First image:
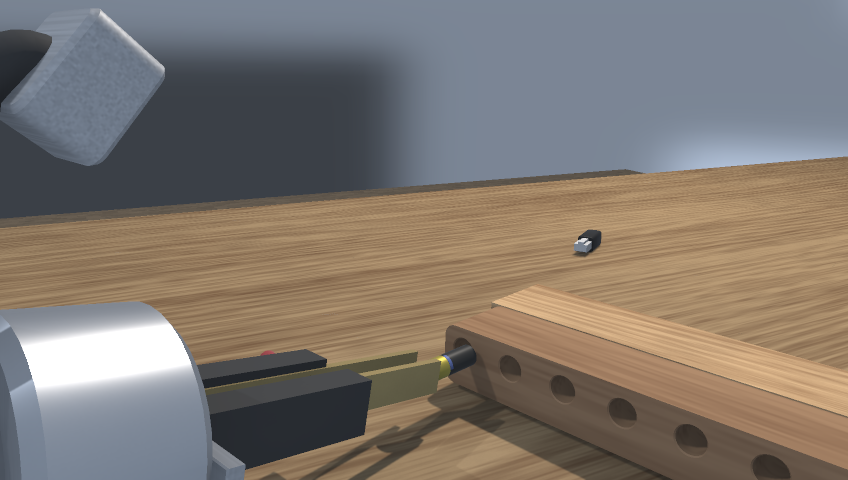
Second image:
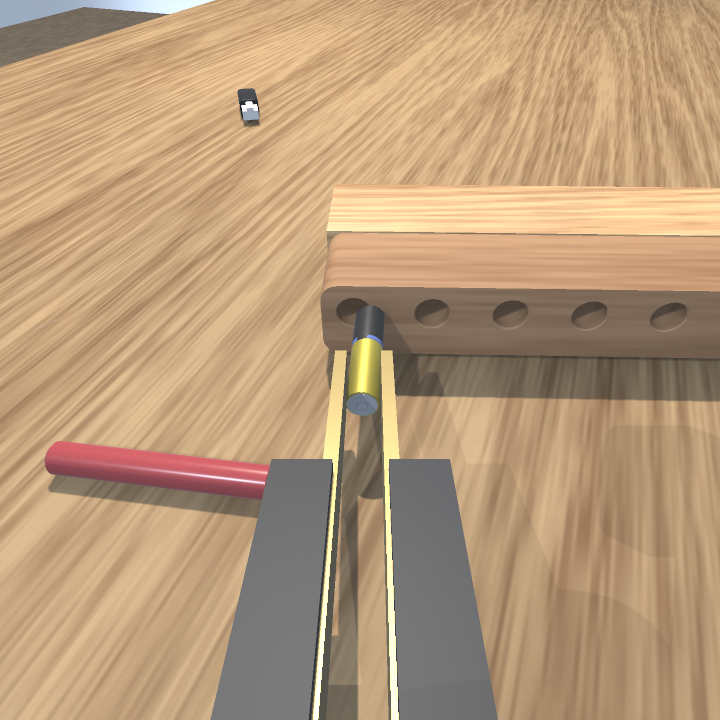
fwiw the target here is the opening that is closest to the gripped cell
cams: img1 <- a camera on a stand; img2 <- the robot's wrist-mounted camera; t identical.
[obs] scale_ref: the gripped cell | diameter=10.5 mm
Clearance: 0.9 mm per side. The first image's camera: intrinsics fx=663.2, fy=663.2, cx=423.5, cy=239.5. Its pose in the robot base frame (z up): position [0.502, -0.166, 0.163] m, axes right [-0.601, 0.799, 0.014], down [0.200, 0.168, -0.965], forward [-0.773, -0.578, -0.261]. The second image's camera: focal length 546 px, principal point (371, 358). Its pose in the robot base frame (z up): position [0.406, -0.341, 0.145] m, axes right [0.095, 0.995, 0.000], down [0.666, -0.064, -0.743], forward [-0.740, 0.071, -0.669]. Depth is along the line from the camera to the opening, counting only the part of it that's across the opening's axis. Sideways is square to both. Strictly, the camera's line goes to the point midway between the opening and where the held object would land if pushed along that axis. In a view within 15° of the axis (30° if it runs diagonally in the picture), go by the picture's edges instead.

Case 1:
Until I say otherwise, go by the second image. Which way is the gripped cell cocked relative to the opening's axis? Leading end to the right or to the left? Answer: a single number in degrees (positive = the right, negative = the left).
1.7

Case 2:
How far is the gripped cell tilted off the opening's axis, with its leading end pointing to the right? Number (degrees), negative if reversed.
1.7

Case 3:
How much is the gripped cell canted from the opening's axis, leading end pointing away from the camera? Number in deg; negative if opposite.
0.1

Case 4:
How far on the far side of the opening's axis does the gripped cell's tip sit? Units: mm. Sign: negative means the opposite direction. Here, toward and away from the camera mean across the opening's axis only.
-1

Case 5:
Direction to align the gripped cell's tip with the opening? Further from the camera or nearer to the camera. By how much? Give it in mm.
1 mm further

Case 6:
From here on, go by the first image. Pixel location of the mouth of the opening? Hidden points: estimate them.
(463, 350)

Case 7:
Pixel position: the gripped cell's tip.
(469, 354)

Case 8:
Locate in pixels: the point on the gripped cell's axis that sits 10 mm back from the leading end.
(455, 360)

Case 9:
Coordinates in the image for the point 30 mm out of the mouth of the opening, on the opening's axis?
(421, 369)

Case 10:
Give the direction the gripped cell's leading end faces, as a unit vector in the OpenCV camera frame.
[0.71, -0.17, 0.68]

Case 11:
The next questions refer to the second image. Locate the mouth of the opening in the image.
(353, 313)

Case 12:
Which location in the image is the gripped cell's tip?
(370, 316)

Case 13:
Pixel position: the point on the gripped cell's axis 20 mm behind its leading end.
(366, 352)

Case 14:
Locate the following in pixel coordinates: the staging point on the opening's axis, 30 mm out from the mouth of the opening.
(349, 368)

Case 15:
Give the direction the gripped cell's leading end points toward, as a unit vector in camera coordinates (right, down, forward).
[0.05, -0.67, 0.74]

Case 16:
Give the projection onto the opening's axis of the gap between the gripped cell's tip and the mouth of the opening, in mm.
3

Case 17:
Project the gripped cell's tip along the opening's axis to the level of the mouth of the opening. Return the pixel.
(370, 311)

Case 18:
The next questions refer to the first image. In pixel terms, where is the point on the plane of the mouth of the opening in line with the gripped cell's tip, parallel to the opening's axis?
(472, 353)

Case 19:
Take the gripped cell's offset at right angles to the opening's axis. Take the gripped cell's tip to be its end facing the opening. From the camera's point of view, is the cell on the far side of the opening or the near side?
The near side
